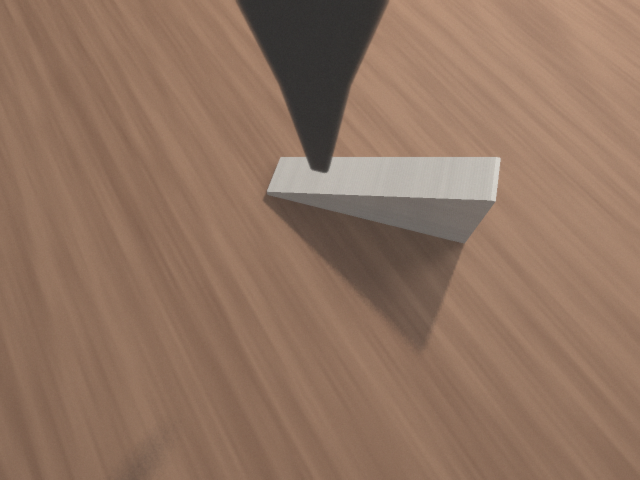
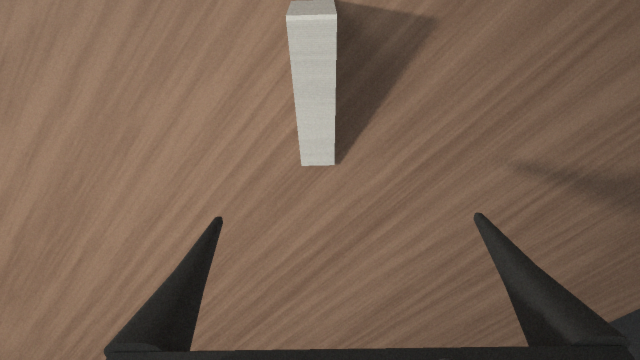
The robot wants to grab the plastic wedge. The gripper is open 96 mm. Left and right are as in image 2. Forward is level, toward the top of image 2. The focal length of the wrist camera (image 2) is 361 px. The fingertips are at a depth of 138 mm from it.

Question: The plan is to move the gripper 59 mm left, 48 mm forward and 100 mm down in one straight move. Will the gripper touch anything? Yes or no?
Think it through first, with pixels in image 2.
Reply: Path of the gripper's tip: [348, 217] to [227, 25]
Height above the table: 107 mm to 8 mm
After 108 mm, a finger hits the plastic wedge at [335, 54].
Answer: Yes

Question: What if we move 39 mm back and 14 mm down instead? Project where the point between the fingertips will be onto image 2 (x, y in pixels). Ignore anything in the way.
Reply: [342, 260]

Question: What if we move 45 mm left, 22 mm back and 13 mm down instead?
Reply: [242, 236]

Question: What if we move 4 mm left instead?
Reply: [338, 217]

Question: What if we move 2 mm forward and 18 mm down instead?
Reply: [345, 186]

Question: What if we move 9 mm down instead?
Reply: [346, 202]

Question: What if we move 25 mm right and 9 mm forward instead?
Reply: [416, 199]

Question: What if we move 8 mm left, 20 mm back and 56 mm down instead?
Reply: [323, 178]
